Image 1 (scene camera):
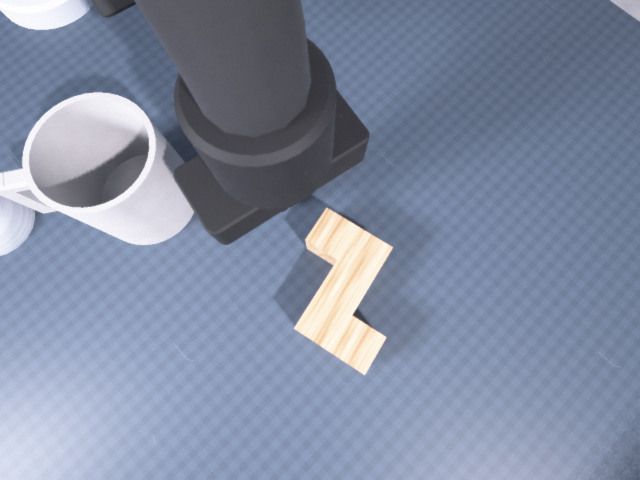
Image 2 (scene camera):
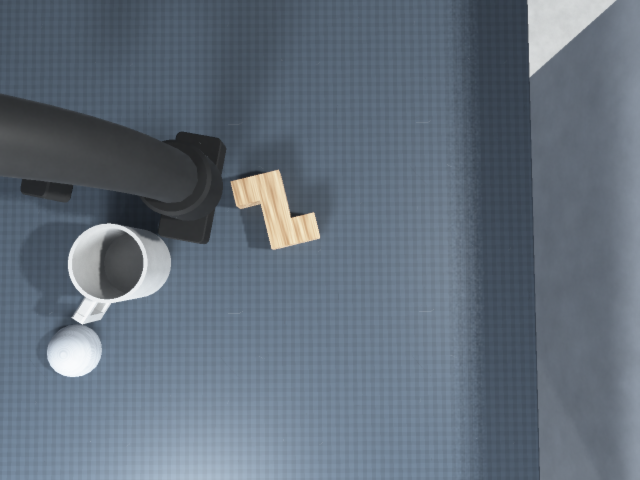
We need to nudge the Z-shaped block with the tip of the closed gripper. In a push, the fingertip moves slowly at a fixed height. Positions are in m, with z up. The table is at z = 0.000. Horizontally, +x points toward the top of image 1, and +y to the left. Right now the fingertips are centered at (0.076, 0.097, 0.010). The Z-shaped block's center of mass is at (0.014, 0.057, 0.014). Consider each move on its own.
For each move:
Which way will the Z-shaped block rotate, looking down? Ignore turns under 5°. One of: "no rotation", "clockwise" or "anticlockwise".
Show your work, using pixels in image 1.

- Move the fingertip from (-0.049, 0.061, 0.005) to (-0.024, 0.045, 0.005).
Center of mass: (343, 289)
Path: (338, 388) to (361, 348)
Looking along the push, its line passes 0.031 m right of the center of mass.
Pushing on the right turns it counterclockwise.
Answer: anticlockwise

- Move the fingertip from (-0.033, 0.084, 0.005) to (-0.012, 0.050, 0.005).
Center of mass: (343, 289)
Path: (303, 362) to (353, 330)
Looking along the push, its line passes 0.026 m right of the center of mass.
Pushing on the right turns it counterclockwise.
Answer: anticlockwise

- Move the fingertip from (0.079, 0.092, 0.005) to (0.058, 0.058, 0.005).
Center of mass: (343, 289)
Path: (294, 201) to (340, 230)
Looking along the push, its line passes 0.036 m left of the center of mass.
Pushing on the left turns it clockwise.
Answer: clockwise
